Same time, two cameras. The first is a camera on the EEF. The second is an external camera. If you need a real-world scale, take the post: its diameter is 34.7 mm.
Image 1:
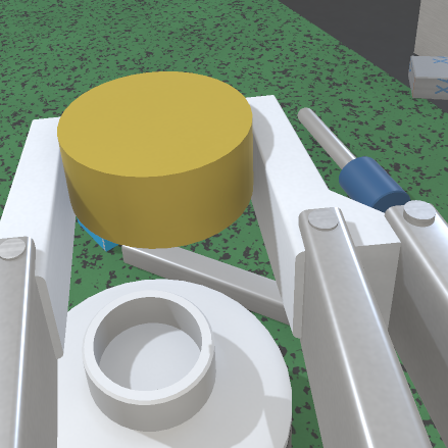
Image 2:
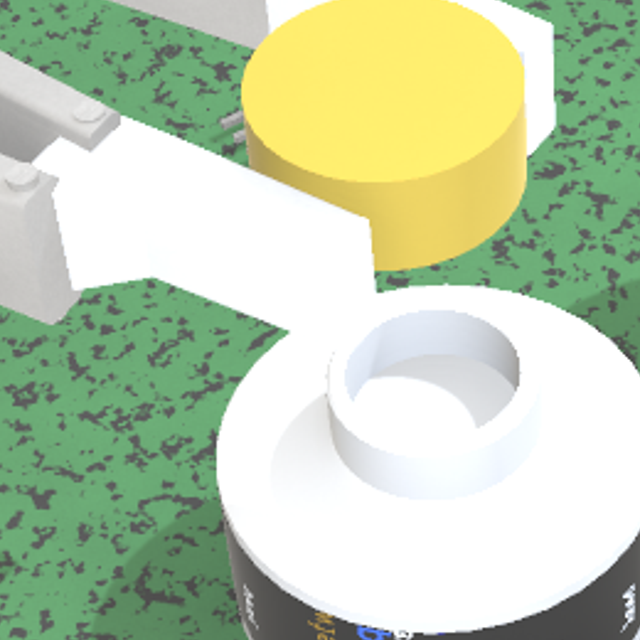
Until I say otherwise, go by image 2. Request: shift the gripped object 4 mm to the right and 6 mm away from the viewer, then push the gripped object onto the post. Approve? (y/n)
Yes. It's already straight, so go ahead.
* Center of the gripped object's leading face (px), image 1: (160, 184)
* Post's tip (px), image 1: (147, 340)
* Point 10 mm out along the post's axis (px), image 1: (143, 314)
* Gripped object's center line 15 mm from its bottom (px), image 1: (154, 127)
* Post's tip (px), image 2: (432, 373)
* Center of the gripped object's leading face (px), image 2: (389, 174)
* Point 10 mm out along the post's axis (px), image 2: (429, 330)
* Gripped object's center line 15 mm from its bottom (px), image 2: (383, 97)
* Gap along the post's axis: 50 mm
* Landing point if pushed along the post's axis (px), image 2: (408, 404)
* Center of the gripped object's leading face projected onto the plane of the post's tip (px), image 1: (176, 336)
